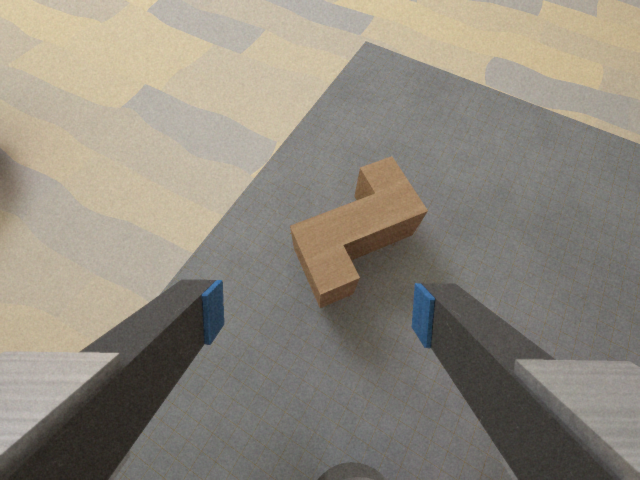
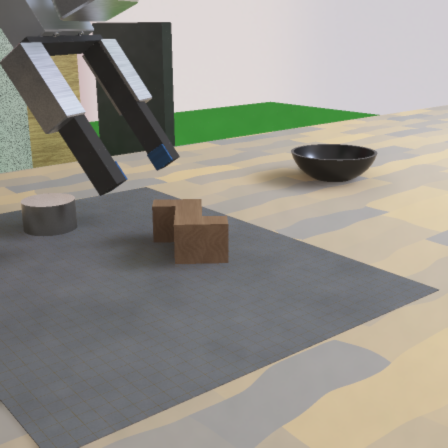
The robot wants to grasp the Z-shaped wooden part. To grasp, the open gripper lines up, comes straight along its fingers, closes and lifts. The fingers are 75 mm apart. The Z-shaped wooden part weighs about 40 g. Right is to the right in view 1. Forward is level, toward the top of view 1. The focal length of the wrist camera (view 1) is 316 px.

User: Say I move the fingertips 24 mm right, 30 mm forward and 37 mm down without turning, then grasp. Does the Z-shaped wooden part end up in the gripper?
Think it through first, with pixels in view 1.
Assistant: Open fingertips: (293, 264) and (431, 266)
Their height above the table: 13 mm
Way in: clear.
The fingers overlap it by 25 mm from their tips.
Width at the pads: 31 mm
Once gripped, the pads press on it head-on.
Weight: about 40 g
Center of mass: (356, 230)
The pads can hold that.
Answer: Yes

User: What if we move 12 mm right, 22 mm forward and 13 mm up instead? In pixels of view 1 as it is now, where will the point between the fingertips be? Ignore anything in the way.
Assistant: (348, 239)

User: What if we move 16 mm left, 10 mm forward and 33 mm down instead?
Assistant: (286, 299)

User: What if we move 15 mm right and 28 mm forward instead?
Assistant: (353, 240)

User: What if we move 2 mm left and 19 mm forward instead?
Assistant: (313, 259)
